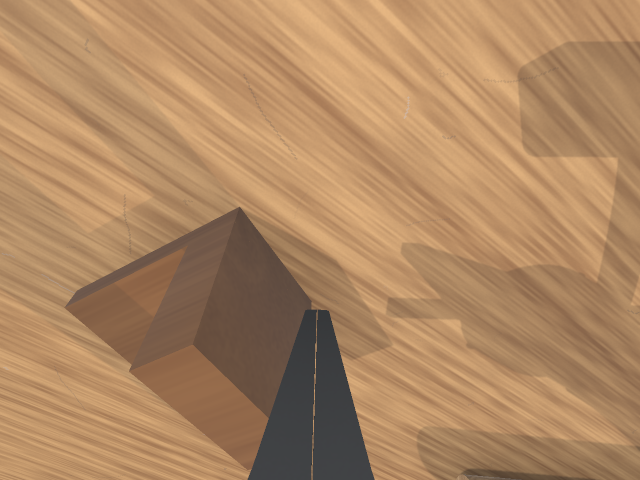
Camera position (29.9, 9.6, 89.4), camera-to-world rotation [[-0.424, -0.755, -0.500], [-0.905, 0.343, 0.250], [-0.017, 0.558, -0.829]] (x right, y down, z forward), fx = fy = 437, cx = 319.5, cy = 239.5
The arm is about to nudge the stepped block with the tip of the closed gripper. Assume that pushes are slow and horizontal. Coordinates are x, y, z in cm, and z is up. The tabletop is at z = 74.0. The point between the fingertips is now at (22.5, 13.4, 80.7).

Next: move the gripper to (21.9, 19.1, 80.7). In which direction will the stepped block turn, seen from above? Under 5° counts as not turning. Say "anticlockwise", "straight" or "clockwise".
anticlockwise
